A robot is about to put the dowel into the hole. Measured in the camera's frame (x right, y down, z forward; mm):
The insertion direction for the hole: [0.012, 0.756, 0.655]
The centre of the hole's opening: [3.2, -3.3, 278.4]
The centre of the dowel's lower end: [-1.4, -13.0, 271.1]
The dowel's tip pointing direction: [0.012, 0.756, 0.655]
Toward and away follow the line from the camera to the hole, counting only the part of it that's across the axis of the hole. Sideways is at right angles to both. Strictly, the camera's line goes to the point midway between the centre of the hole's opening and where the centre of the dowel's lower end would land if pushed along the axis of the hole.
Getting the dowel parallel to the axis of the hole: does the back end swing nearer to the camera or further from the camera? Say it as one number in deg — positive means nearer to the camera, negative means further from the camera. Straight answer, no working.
0
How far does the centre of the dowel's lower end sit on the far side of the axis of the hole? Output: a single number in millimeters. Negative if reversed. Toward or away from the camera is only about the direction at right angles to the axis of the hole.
0.8
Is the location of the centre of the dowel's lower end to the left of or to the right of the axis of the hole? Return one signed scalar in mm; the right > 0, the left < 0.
-4.5
